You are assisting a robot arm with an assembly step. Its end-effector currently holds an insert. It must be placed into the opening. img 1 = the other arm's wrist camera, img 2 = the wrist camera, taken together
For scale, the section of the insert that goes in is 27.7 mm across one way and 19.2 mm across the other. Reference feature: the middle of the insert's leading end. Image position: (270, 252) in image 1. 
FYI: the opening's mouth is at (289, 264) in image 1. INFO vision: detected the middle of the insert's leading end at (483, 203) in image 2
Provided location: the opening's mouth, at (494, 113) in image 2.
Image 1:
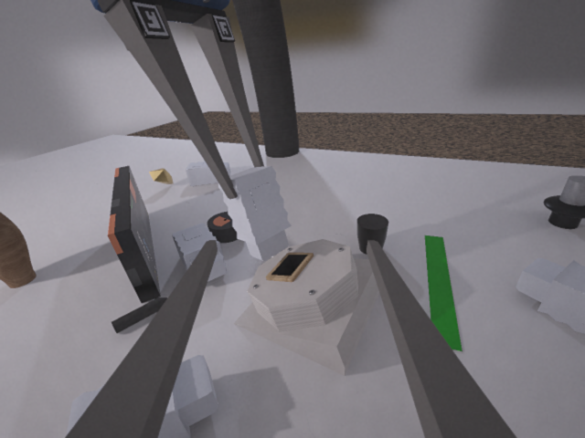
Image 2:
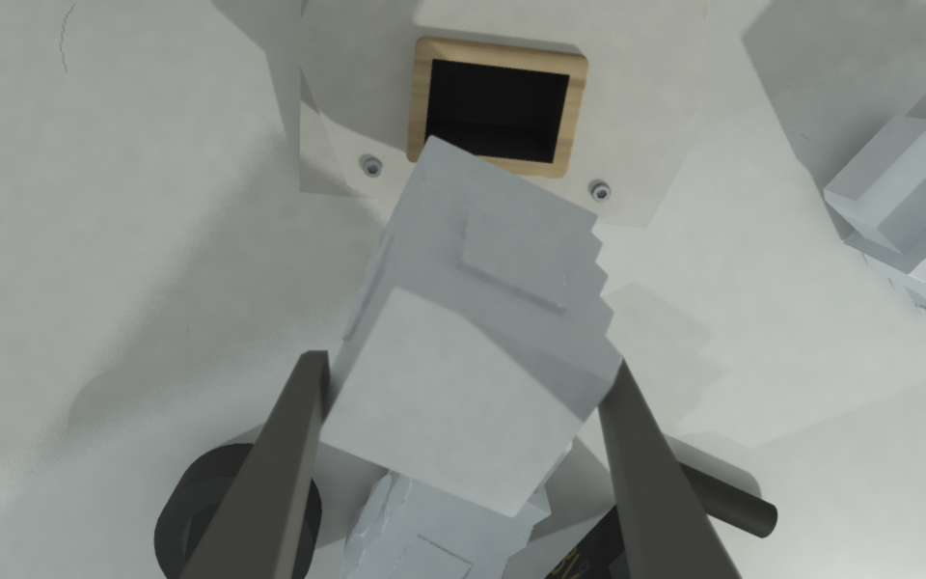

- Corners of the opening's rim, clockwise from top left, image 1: (288, 254), (308, 254), (290, 276), (270, 274)
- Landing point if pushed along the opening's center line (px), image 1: (275, 263)

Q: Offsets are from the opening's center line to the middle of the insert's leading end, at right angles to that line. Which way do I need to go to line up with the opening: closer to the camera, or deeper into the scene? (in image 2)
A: Closer to the camera.

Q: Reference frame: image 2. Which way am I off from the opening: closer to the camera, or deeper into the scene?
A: Deeper into the scene.

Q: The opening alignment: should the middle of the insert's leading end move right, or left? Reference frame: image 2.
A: Right

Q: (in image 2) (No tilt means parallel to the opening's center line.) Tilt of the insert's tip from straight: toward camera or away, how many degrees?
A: Away, 3°

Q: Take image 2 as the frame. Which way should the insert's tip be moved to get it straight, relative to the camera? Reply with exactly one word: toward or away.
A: toward
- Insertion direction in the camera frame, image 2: [0.00, -0.55, 0.83]
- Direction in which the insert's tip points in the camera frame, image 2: [0.07, -0.51, 0.85]
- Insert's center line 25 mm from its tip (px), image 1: (261, 225)
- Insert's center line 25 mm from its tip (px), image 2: (476, 259)

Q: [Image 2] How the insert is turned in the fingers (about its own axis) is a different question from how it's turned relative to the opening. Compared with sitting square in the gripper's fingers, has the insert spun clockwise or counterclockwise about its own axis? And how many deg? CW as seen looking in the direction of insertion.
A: Clockwise, 25°
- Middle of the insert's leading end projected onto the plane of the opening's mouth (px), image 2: (482, 179)
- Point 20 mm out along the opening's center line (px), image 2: (498, 151)

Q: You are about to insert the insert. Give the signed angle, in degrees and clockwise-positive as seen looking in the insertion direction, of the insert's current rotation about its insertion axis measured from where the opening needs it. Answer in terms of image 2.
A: +19°

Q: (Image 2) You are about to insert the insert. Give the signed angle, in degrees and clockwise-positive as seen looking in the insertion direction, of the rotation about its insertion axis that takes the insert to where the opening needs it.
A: -19°
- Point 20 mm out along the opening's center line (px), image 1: (281, 244)

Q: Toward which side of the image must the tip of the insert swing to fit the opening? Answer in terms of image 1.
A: Right

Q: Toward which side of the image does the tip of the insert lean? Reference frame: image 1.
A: Left

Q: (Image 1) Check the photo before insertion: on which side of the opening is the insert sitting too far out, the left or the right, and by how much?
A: The left, 10.8 mm
